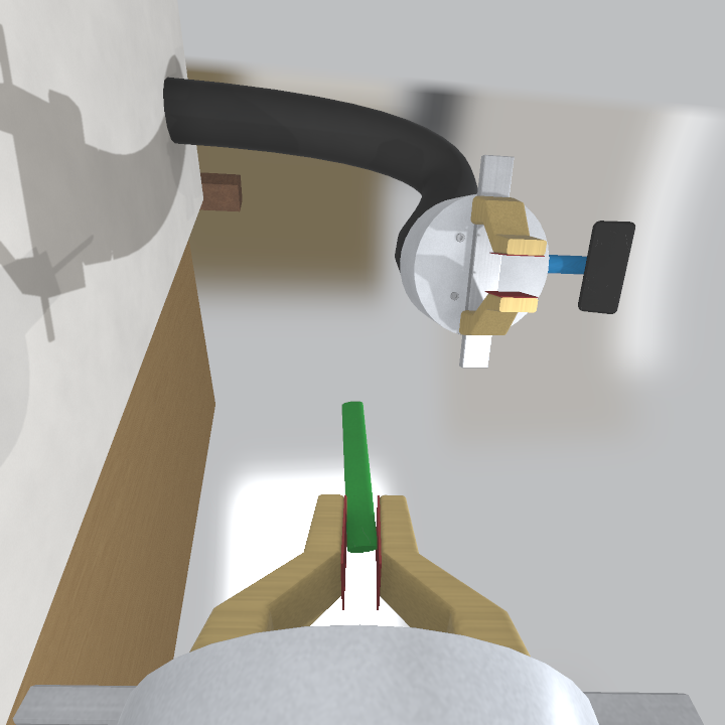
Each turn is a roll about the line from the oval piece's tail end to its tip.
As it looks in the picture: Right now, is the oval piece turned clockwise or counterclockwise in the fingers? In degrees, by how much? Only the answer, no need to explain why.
Counterclockwise, 5°
